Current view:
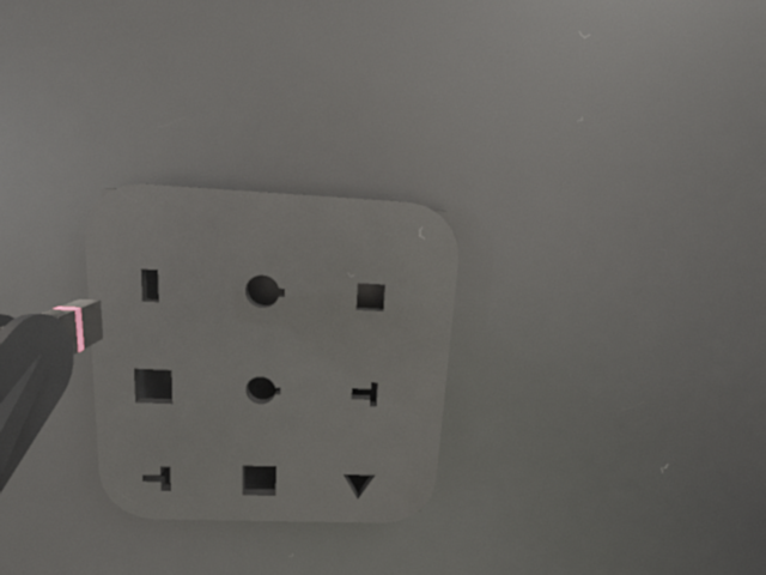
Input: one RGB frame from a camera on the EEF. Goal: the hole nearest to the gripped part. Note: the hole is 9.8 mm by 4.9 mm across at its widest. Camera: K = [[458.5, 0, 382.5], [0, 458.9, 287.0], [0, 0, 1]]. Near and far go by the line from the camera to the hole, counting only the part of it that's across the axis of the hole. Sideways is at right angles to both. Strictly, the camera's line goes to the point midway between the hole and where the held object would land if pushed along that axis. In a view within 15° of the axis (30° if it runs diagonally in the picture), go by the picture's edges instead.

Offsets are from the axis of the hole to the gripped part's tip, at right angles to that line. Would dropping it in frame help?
No

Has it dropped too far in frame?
Yes

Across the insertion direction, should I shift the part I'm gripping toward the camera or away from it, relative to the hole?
I should shift it toward the camera.

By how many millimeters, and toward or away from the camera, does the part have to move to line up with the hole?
3 mm toward the camera.

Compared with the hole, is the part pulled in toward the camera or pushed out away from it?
Pushed out

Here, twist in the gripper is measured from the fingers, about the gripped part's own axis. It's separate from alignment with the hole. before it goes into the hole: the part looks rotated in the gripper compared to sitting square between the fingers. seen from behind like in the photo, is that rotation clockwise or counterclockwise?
clockwise

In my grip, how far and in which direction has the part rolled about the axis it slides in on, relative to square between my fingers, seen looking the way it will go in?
3° clockwise
